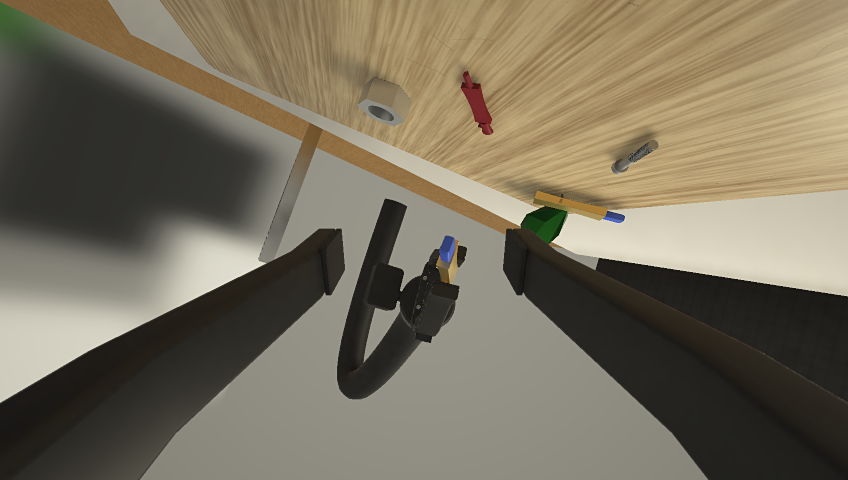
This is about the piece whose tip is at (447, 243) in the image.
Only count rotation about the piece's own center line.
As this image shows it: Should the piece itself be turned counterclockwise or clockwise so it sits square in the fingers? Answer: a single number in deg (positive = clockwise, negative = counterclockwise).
-8
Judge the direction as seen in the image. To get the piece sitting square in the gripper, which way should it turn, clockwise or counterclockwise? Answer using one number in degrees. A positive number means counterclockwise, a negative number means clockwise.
8
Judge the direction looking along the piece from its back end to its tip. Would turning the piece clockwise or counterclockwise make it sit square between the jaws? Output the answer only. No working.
clockwise
